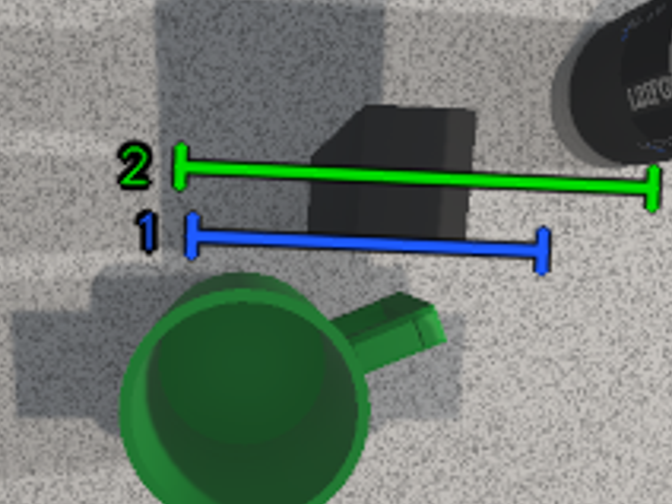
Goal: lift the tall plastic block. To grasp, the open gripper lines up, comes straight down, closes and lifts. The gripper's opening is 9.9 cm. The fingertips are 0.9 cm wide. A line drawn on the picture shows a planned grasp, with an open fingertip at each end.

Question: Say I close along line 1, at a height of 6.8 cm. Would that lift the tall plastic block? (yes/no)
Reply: yes
